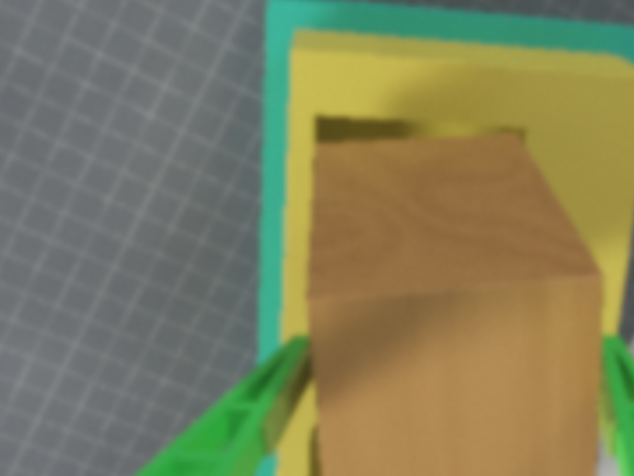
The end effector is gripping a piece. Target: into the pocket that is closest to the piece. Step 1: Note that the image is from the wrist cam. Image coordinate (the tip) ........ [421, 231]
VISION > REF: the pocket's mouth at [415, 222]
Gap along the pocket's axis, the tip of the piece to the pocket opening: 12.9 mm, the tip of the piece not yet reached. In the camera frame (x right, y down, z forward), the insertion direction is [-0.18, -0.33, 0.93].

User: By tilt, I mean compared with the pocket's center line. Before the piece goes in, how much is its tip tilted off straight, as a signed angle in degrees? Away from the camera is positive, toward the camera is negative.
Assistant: -3°

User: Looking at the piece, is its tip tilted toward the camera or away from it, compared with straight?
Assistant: toward

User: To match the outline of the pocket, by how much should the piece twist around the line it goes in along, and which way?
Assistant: Clockwise, 7°.

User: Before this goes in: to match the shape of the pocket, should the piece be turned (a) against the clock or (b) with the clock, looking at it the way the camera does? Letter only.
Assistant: b

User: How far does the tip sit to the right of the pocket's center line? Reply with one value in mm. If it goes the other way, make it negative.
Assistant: 1

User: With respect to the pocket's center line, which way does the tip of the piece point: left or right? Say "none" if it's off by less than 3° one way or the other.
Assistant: none

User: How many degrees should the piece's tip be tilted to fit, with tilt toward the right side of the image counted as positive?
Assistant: -2°

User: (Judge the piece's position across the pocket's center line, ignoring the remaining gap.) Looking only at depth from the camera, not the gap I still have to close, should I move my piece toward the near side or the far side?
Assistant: Toward the far side.

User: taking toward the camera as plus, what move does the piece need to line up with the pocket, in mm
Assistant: -2 mm

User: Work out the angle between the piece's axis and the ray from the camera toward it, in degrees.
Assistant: 22

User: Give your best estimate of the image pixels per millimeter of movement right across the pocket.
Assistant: 4.5

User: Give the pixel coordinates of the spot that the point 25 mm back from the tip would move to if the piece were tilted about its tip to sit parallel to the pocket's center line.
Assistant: [434, 275]

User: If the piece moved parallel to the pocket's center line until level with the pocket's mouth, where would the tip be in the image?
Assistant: [415, 212]
